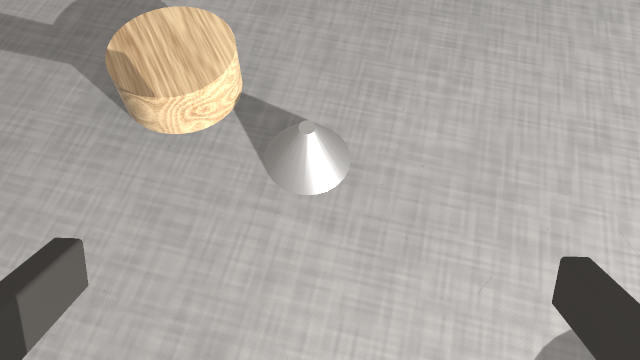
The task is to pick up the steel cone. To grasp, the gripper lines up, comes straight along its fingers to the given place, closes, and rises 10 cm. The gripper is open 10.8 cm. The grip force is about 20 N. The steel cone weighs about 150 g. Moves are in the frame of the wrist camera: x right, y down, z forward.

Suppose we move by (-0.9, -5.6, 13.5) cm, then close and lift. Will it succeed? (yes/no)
no
